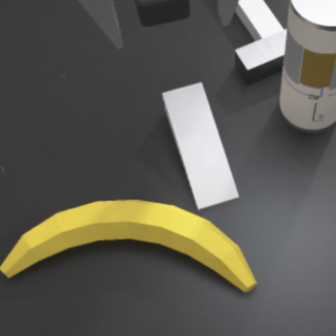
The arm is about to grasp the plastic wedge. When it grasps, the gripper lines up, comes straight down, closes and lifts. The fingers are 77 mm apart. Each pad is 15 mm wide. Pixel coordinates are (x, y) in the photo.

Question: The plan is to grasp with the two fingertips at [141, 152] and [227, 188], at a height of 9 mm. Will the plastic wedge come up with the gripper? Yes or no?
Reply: No
